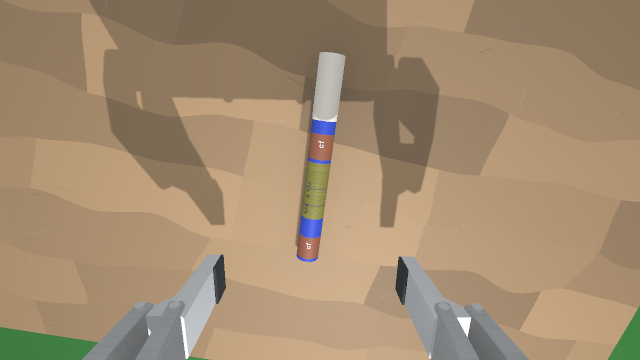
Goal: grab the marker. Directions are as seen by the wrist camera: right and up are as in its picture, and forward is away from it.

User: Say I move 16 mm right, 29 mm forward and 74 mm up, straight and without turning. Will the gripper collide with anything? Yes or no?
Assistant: Yes

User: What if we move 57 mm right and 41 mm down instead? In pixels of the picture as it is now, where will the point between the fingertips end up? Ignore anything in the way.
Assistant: (403, 338)

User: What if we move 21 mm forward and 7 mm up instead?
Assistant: (312, 252)

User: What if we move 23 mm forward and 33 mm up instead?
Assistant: (312, 214)
